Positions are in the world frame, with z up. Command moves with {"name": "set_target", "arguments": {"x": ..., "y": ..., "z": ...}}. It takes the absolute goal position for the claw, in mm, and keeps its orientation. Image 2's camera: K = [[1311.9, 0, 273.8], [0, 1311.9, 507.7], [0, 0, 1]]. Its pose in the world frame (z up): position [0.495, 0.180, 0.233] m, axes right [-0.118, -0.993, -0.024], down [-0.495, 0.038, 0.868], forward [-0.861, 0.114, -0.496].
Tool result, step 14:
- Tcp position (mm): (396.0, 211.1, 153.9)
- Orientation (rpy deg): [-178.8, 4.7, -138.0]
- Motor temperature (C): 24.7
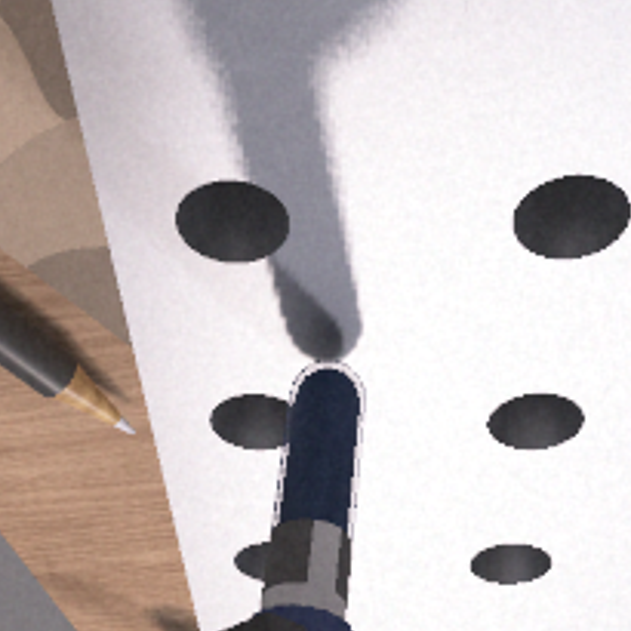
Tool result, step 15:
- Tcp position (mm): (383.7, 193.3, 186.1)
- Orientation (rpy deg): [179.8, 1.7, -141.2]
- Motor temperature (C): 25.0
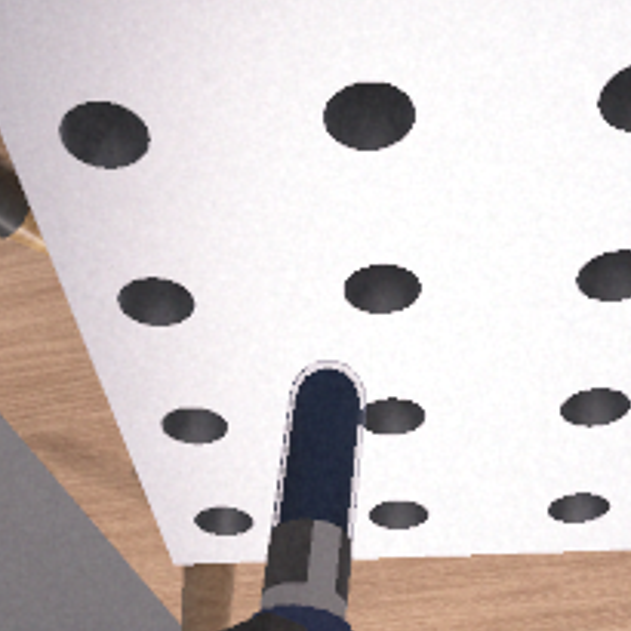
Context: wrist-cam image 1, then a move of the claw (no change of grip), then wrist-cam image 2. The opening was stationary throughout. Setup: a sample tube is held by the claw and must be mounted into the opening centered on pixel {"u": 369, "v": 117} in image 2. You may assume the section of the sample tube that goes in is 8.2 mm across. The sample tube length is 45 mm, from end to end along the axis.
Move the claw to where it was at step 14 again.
{"name": "set_target", "arguments": {"x": 396.0, "y": 211.1, "z": 153.9}}

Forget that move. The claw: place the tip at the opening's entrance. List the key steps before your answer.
Now at (383.7, 193.3, 186.1)
Move by (3.5, -4.7, -33.4)
x: 383.7 + 3.5 = 387.2
y: 193.3 - 4.7 = 188.6
z: 186.1 - 33.4 = 152.7
Answer: {"name": "set_target", "arguments": {"x": 387.2, "y": 188.6, "z": 152.7}}
